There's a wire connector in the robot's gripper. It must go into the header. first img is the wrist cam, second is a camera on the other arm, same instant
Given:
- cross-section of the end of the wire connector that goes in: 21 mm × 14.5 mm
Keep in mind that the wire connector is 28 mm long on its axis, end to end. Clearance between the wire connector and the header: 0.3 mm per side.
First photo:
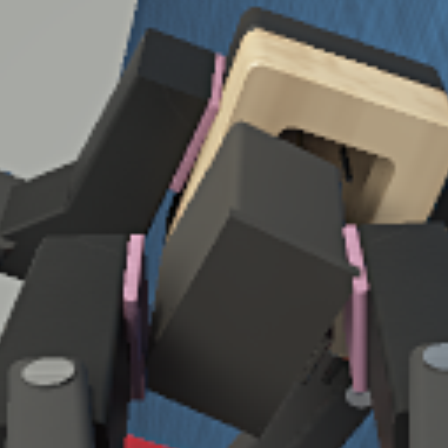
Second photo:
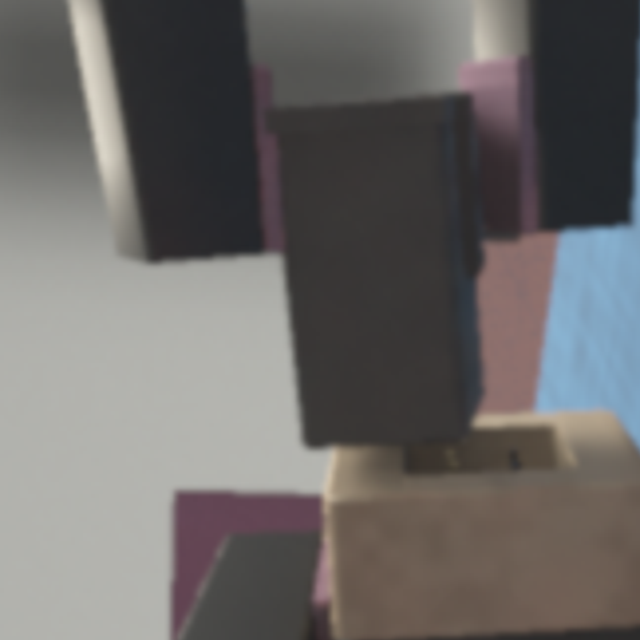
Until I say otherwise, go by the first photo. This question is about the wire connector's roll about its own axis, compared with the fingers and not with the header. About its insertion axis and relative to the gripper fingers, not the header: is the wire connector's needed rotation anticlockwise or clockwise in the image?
anticlockwise
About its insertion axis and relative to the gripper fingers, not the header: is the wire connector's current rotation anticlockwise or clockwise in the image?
clockwise
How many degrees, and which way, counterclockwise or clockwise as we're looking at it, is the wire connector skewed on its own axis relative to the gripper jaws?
29 degrees clockwise
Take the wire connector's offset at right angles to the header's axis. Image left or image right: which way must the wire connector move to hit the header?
Image right
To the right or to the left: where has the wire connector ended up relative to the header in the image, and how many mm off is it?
To the left, 7.2 mm
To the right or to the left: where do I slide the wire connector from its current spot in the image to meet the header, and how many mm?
To the right, 7.2 mm
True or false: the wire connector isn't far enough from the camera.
True
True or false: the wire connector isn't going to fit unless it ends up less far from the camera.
False
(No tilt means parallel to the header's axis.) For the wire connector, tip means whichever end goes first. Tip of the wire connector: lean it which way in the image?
Left
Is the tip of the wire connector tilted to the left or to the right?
The tip is tilted to the right.
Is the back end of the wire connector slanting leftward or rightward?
It slants leftward.
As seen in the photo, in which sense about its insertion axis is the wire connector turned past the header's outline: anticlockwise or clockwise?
clockwise
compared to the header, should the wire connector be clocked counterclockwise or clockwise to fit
counterclockwise
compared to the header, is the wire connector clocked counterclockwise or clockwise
clockwise
